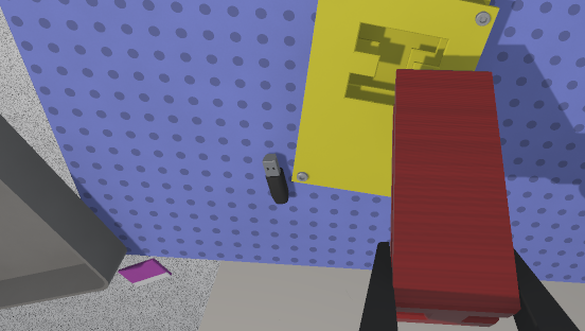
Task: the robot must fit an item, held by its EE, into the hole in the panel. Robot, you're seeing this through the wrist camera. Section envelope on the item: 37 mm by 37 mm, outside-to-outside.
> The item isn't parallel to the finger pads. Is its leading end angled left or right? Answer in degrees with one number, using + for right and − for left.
+3
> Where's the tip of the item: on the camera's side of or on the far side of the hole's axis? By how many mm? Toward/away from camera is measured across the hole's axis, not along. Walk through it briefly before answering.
Leading end at (437, 94), hole at (394, 70)
Gap along the axis ≈ 18.7 mm
Pushed straight in, it lands at (432, 72)
Its miss has a component of 8.9 px away from the camera
Scale that way ≈ 1.89 px/mm
Offset = 8.9 / 1.89 = 4.7 mm
=> far side, 4.7 mm
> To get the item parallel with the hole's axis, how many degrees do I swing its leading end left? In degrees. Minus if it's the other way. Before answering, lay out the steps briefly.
Leading end at (437, 94)
50 mm back along its center line: (442, 207)
If it were straight, that would be at (456, 174)
The difference has a component of 17.1 px left
At about 2.88 px/mm, that's 17.1 / 2.88 = 5.9 mm
Its tail end leans asin(5.9 / 50) = 7° that way, so its leading end points right
=> +7
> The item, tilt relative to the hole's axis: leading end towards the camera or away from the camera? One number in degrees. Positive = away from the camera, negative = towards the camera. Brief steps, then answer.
If it were straight, the item would be seen about 33° from end-on
It's seen about 56° from end-on
Its tail end leans 56 - 33 = 23° away from the camera, so its leading end points towards the camera
=> -23
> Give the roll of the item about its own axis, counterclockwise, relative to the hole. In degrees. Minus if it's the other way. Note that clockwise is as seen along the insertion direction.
+12
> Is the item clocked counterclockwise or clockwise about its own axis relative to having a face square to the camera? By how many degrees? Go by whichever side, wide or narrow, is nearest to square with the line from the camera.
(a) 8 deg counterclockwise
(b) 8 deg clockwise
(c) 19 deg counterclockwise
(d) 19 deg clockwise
b
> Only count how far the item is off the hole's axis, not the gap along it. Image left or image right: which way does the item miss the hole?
Image right
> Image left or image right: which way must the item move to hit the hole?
Image left
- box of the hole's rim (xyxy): [346, 23, 445, 111]
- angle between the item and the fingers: 34 deg
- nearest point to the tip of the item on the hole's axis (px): (396, 92)
